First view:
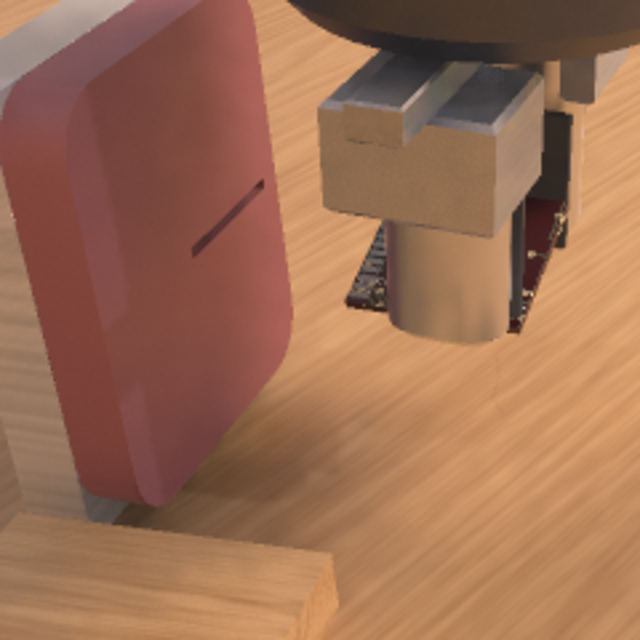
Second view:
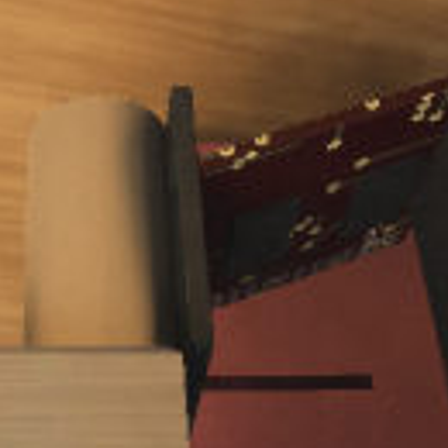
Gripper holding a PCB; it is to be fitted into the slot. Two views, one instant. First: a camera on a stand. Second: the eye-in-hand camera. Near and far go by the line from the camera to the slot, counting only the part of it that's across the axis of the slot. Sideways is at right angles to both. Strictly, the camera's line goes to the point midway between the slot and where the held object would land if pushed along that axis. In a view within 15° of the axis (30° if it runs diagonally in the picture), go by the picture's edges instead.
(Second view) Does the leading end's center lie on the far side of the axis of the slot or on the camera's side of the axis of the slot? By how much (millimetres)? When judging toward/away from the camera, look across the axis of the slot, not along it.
1.7 mm to the far side
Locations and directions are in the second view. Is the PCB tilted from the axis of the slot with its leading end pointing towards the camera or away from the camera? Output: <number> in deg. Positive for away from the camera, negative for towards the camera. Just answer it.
-2
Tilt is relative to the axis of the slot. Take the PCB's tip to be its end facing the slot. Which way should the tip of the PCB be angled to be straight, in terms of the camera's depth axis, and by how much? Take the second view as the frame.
Away from the camera, 2°
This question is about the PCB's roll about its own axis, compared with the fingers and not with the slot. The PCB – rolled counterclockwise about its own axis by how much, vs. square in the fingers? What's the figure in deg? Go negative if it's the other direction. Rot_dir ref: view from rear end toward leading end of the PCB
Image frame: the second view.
21
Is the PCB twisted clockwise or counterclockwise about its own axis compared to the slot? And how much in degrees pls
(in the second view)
21 deg counterclockwise
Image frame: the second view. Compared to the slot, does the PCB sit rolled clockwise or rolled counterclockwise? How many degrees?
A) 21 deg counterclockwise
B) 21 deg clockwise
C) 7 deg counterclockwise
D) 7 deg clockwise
A
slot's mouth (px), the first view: (229, 217)
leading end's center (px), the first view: (373, 242)
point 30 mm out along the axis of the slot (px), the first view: (380, 233)
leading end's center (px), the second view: (284, 278)
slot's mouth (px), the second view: (259, 383)
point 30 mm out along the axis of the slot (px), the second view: (294, 289)
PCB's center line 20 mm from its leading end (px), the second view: (322, 187)
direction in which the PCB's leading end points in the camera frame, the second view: [-0.02, 0.55, 0.83]
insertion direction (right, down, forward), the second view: [0.02, 0.54, 0.84]
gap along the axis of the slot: 28.2 mm
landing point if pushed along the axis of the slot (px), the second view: (252, 367)
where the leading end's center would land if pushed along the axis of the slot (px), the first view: (232, 226)
